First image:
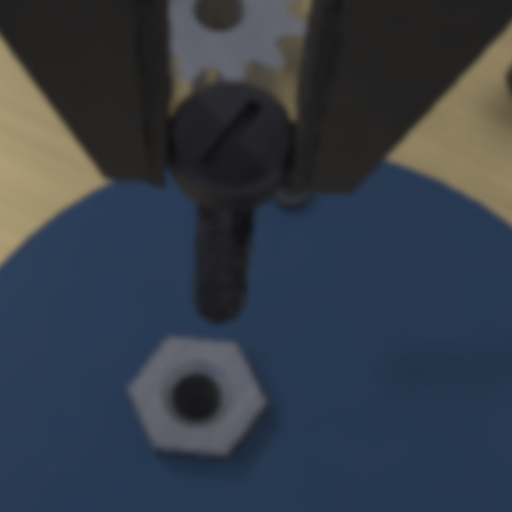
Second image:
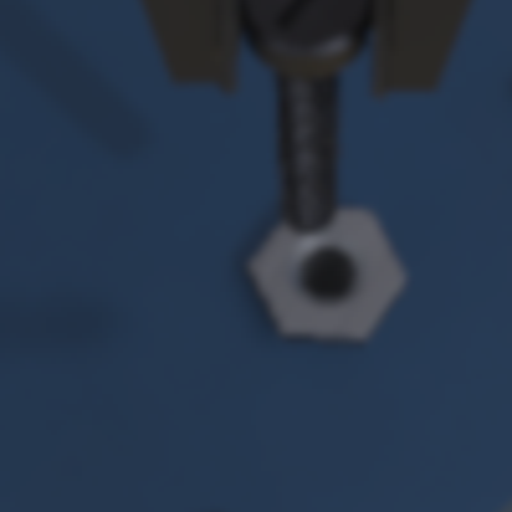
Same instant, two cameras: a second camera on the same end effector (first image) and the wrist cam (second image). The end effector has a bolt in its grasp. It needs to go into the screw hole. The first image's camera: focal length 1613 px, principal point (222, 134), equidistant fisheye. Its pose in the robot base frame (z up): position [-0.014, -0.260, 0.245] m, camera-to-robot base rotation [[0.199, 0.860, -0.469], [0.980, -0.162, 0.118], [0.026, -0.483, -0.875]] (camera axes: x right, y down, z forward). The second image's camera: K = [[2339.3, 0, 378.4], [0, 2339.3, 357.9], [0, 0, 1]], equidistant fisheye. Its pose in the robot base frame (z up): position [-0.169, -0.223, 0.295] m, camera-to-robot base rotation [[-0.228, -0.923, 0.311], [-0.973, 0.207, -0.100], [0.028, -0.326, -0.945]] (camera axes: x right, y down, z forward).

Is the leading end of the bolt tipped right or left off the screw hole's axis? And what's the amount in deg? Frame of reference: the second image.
0°

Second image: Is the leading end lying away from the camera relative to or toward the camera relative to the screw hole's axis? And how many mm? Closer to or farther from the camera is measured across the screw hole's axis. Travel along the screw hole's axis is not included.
Toward, 2.8 mm

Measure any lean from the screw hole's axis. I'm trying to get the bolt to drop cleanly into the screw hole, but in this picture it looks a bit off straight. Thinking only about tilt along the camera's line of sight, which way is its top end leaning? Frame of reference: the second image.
Away from the camera

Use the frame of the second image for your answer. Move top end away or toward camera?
toward
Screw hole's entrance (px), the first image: (197, 393)
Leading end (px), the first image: (218, 300)
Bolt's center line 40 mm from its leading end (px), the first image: (230, 145)
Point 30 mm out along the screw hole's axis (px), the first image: (200, 299)
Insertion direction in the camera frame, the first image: [-0.03, 0.48, 0.88]
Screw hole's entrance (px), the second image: (328, 268)
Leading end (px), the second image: (308, 210)
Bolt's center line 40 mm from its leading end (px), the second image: (306, 8)
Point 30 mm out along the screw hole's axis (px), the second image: (330, 157)
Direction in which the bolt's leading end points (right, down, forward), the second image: [-0.02, 0.37, 0.93]
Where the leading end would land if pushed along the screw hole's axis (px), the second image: (308, 292)
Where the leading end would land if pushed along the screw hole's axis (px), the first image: (214, 373)
